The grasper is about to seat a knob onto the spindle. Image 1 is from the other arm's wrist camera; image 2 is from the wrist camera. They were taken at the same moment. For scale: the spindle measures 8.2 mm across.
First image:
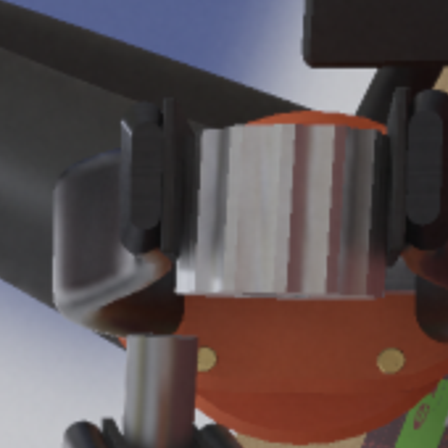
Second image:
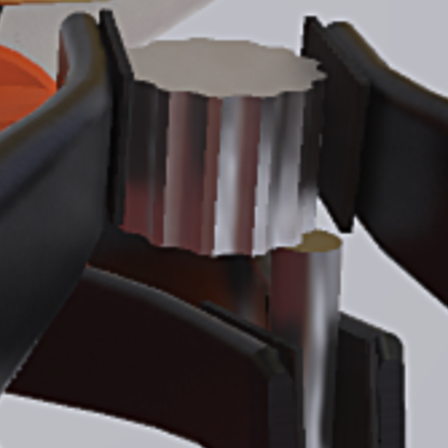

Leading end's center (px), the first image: (278,295)
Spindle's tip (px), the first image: (163,335)
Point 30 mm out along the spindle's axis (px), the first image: (177,69)
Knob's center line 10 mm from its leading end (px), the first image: (282,208)
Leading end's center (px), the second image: (210,214)
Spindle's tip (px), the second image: (307,239)
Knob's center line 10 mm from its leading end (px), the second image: (215,132)
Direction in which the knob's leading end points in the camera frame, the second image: [0.00, 0.97, 0.26]
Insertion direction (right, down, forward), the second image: [0.01, 0.98, 0.21]
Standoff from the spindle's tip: 5.0 mm
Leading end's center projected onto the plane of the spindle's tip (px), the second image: (209,255)
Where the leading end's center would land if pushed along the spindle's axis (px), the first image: (275,338)
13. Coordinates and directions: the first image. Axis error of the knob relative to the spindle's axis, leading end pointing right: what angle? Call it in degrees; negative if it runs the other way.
1
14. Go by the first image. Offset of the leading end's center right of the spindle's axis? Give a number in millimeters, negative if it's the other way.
12.7
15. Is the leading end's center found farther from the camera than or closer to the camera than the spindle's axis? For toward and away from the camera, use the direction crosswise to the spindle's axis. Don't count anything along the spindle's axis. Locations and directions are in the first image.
Farther
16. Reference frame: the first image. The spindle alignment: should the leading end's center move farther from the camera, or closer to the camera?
Closer
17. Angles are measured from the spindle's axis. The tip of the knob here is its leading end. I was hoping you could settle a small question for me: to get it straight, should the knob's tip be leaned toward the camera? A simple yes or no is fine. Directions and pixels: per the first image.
No
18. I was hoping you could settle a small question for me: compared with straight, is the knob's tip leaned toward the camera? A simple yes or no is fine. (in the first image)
Yes
